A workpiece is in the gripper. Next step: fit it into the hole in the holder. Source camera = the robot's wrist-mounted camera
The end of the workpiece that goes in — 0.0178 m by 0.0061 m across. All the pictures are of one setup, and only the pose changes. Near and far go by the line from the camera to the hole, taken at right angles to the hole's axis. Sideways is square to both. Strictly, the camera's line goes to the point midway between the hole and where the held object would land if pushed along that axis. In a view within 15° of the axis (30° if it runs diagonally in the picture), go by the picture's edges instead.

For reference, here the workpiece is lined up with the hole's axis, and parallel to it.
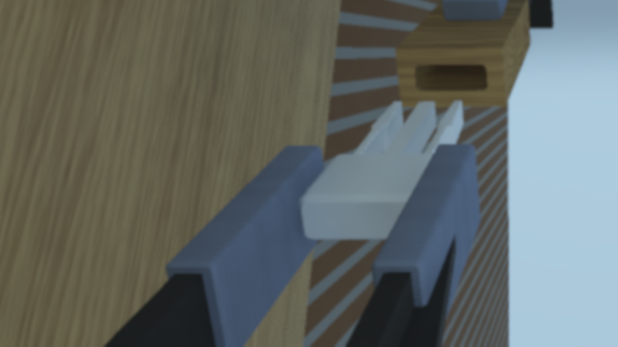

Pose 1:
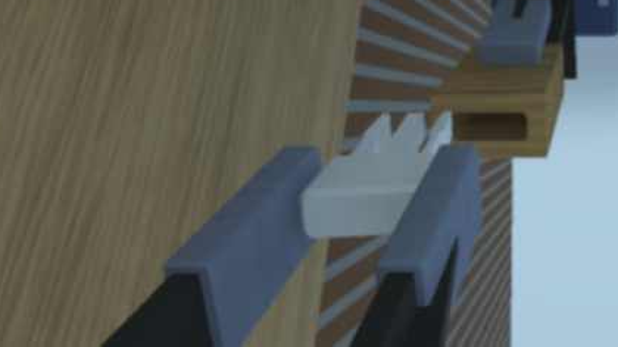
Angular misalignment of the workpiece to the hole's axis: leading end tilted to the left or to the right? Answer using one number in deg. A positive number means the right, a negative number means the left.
-5
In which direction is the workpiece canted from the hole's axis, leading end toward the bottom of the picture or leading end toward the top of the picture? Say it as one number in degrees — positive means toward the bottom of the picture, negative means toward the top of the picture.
1
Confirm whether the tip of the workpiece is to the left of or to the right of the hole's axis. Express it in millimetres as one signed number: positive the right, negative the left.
-15.3
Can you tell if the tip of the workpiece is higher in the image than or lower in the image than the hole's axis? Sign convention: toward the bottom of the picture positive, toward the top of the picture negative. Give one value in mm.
-3.8

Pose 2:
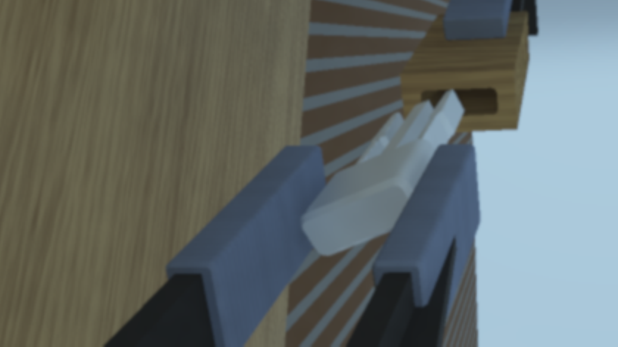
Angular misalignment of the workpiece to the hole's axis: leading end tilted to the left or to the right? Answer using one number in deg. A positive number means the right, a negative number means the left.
4
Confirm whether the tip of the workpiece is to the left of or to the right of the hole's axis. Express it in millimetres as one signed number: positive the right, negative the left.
-6.0
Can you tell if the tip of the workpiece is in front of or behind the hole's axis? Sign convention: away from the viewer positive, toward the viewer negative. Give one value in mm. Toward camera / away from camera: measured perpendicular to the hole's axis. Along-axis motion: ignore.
-0.9

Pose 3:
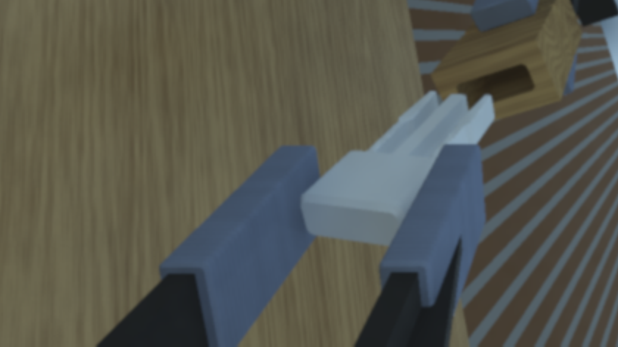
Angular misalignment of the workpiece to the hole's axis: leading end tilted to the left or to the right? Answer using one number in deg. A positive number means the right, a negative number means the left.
8
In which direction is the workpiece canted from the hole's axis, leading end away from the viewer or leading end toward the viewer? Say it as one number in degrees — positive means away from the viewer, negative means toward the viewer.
-9
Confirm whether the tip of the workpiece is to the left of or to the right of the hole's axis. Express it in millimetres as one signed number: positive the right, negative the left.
-4.7

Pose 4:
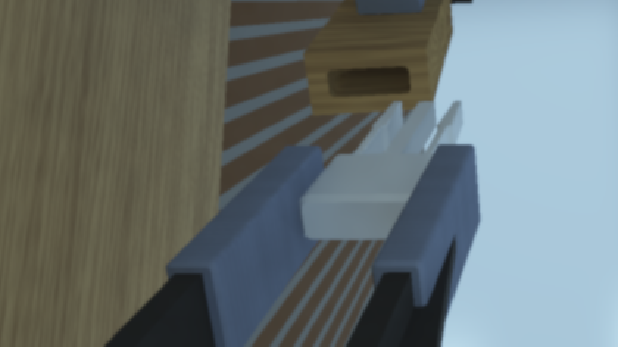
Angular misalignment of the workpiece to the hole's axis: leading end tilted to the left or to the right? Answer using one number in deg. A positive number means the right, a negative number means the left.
9
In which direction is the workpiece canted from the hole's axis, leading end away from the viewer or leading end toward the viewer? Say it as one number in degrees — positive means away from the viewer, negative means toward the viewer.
1
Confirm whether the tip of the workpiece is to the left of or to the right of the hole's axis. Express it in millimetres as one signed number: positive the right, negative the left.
15.6

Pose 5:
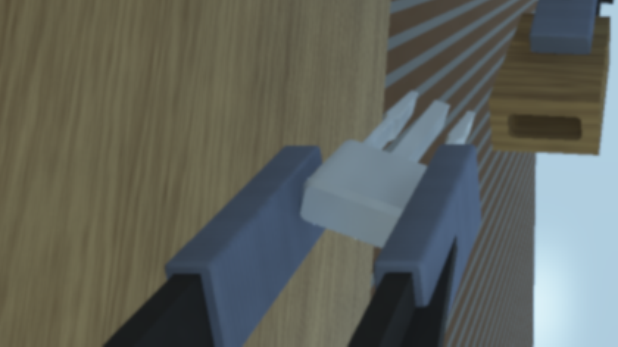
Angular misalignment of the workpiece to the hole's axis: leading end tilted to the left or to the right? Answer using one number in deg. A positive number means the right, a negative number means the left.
6
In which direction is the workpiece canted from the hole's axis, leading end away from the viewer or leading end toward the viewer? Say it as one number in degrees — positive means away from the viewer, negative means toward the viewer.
8
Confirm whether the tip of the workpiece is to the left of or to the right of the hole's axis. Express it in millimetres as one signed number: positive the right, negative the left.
-25.4
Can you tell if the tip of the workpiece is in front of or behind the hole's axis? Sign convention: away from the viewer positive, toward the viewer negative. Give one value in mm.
-4.2

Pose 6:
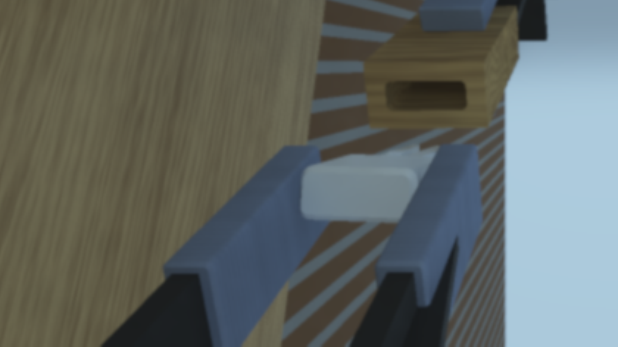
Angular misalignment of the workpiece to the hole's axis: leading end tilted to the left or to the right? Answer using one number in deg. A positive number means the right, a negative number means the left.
16
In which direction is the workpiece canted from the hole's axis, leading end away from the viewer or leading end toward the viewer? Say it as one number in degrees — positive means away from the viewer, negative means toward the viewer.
15
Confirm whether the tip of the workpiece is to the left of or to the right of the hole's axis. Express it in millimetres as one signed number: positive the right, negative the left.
11.4
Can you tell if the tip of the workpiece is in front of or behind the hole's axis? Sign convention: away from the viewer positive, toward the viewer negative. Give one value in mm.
10.0

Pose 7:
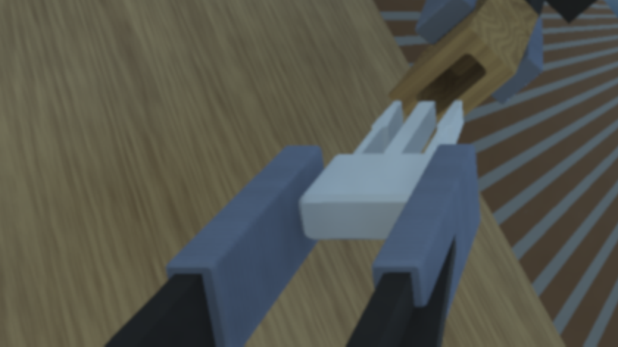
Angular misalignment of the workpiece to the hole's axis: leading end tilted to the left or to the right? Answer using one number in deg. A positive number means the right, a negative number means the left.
0
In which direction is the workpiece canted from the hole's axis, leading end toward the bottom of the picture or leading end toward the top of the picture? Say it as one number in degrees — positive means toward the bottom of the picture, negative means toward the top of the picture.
0
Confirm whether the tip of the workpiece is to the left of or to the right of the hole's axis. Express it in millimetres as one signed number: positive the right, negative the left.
-2.7
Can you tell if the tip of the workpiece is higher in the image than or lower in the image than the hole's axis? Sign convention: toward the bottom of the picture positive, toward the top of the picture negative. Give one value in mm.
2.5
